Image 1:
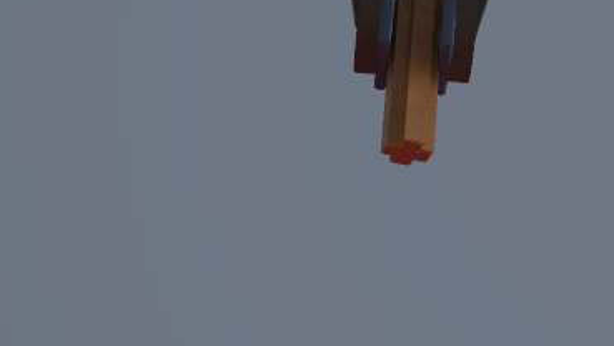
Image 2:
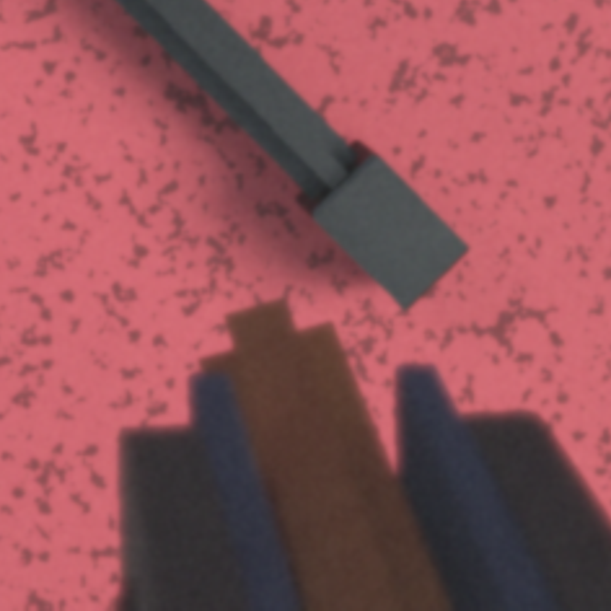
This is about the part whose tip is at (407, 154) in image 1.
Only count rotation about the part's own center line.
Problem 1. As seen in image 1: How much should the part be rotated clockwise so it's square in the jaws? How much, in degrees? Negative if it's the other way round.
-15

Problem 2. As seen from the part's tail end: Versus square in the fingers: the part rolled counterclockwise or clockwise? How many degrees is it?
15 degrees counterclockwise

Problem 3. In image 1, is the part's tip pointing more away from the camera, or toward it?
Toward

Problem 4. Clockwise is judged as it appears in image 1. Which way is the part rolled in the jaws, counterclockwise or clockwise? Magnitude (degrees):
15 degrees clockwise
